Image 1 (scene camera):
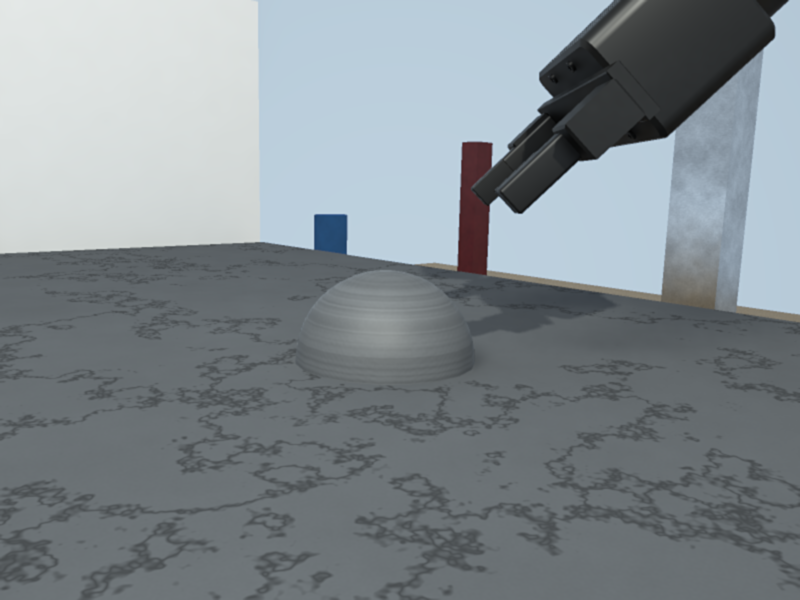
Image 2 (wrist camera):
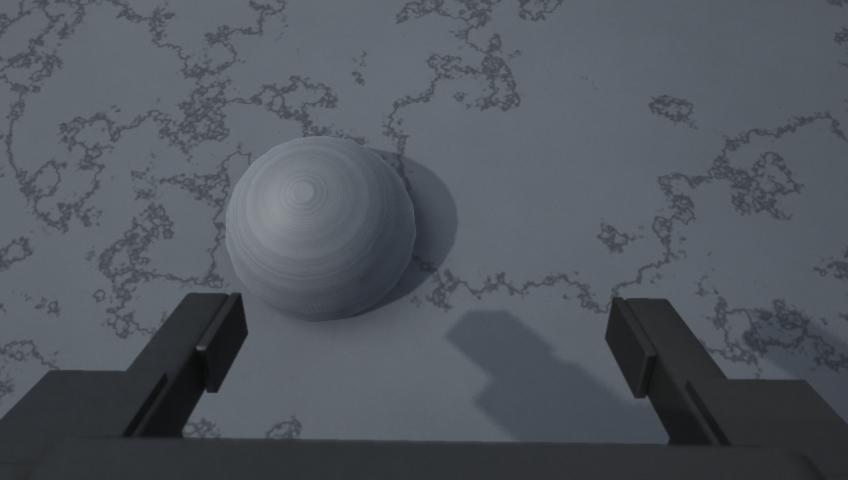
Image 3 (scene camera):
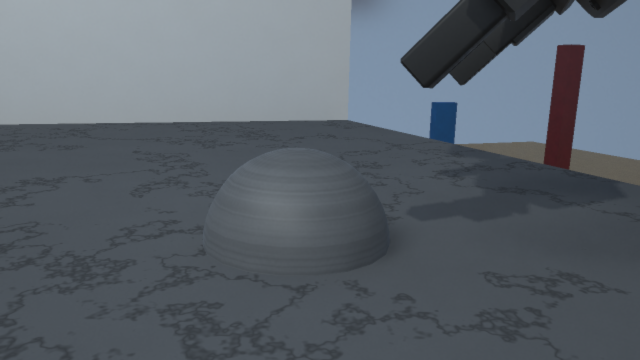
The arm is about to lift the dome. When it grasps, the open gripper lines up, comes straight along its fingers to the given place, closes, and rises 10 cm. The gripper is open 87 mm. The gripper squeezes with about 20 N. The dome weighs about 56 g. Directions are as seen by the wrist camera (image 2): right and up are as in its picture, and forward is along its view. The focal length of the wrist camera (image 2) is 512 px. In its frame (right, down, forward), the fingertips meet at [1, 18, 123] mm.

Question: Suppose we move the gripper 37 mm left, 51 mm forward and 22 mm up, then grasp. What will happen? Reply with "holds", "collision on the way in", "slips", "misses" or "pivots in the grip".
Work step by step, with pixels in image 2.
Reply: Open fingertips: [187, 226] and [444, 229]
Their height above the table: 22 mm
Way in: clear.
The fingers overlap it by 14 mm from their tips.
They meet a corner or a slope.
That's too steep for friction to hold.
Answer: slips

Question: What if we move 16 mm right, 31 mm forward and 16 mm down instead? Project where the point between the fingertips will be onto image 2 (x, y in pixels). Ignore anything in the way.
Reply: [480, 353]

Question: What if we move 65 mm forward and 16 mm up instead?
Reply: [425, 246]

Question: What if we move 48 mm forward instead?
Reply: [425, 293]

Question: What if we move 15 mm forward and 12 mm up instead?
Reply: [426, 261]

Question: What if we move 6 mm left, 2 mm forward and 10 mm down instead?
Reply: [399, 357]

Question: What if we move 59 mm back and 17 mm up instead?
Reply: [430, 248]

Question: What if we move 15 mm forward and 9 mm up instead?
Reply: [426, 273]

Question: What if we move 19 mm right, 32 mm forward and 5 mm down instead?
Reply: [487, 316]
